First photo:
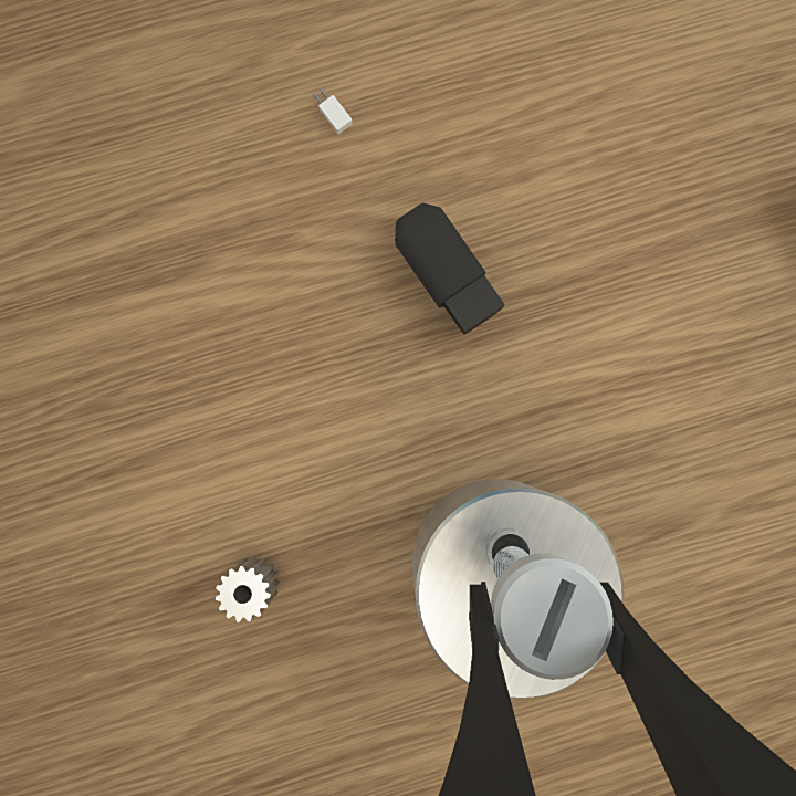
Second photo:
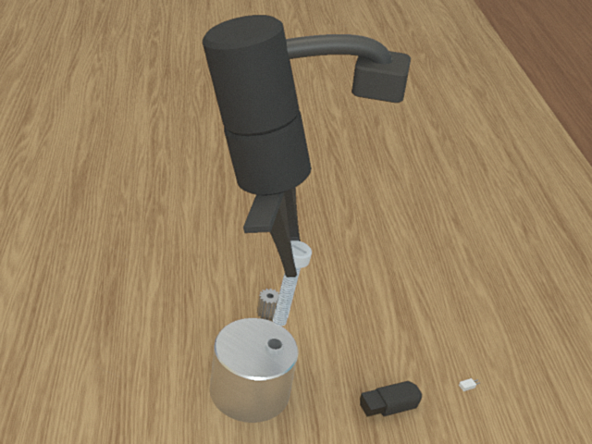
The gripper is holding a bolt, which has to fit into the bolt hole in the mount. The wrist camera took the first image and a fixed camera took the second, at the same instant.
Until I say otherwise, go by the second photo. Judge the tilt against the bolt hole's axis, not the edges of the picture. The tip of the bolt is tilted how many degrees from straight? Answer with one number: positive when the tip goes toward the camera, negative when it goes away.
+3°

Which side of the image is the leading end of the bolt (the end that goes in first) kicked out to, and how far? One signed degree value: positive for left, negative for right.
3°

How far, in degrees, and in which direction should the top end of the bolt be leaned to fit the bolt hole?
3° to the left

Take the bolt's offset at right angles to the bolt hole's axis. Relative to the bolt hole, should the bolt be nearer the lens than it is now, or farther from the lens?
Nearer

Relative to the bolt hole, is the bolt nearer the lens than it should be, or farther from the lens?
Farther

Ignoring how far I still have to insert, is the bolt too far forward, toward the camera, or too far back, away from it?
It's too far back.
